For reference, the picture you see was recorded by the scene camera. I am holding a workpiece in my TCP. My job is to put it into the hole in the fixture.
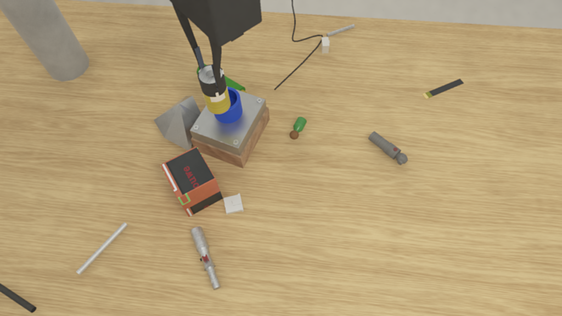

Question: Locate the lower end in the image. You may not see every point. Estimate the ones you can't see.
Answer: (218, 104)
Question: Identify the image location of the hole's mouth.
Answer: (225, 98)
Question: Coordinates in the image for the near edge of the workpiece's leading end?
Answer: (221, 114)
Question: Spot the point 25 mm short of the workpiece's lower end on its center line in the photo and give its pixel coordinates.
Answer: (214, 90)
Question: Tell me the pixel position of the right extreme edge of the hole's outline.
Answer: (236, 95)
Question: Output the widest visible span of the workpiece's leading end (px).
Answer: 24
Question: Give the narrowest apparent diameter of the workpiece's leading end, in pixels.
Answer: 19
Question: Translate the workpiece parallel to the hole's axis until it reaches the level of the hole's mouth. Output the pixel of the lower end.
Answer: (218, 104)
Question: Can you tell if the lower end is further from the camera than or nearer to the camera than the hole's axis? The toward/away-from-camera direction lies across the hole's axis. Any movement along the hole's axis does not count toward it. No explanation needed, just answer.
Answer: Nearer
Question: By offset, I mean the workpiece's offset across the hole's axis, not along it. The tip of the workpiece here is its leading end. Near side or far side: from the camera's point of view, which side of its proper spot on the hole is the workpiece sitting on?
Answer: Near side
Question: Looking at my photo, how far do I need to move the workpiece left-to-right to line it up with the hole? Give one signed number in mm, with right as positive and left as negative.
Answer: +8.5 mm
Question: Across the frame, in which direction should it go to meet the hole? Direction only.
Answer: right
